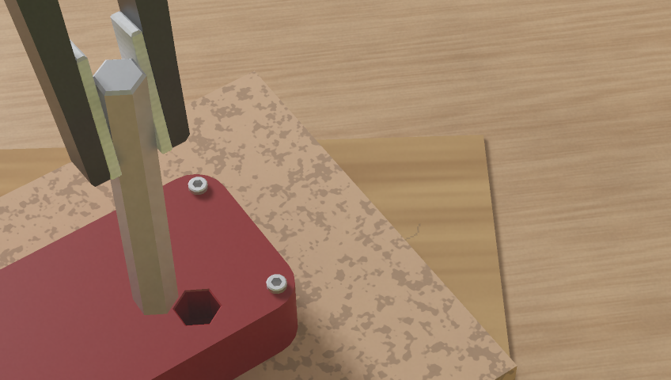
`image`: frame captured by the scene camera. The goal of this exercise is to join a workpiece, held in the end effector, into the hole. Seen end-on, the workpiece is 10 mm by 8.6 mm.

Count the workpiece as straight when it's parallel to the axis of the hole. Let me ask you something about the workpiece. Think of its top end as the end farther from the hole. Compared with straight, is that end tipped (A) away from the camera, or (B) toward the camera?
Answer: B

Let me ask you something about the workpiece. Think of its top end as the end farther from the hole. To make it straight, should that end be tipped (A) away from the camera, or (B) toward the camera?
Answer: A

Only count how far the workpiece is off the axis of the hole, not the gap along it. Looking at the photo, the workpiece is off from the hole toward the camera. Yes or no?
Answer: Yes

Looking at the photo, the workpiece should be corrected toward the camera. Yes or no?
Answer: No

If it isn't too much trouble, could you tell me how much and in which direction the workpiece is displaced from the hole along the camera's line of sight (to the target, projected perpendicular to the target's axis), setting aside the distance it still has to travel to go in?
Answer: 7.7 mm toward the camera

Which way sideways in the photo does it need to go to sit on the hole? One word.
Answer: right

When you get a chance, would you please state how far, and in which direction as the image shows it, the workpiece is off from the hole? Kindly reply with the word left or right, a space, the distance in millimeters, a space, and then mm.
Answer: left 8.8 mm
